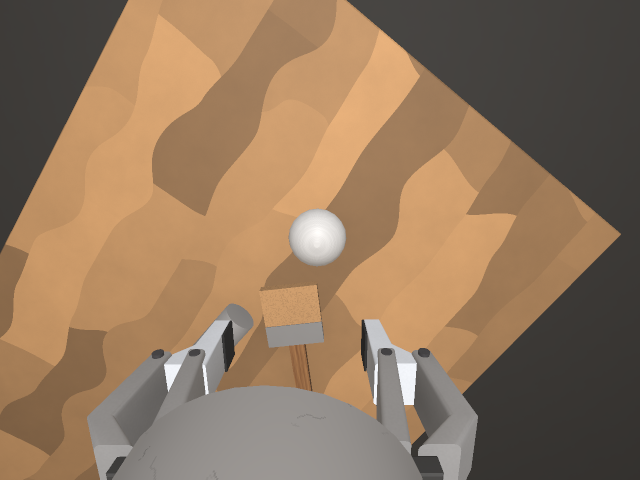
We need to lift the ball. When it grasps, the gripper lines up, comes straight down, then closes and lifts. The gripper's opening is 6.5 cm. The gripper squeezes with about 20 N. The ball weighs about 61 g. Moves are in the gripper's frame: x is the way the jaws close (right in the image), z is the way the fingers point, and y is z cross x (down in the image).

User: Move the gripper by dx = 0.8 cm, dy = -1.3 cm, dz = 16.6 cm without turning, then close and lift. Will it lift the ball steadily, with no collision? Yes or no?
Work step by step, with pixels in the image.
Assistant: Open fingertips: (284, 235) and (350, 235)
Their height above the table: 3.6 cm
Way in: clear.
The fingers overlap it by 2.2 cm from their tips.
Width at the pads: 5.5 cm
Once gripped, the pads press on it about 10° from head-on.
Weight: about 61 g
Center of mass: (317, 237), 0.4 cm horizontally from the middle of where it's gripped
The pads can hold that.
Answer: Yes
